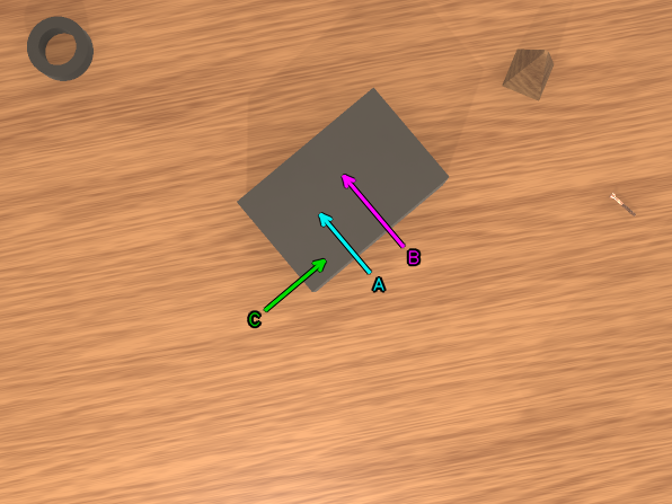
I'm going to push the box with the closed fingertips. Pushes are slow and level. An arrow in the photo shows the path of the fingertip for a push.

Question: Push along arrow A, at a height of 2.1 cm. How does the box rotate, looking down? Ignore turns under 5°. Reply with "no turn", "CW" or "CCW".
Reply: CW
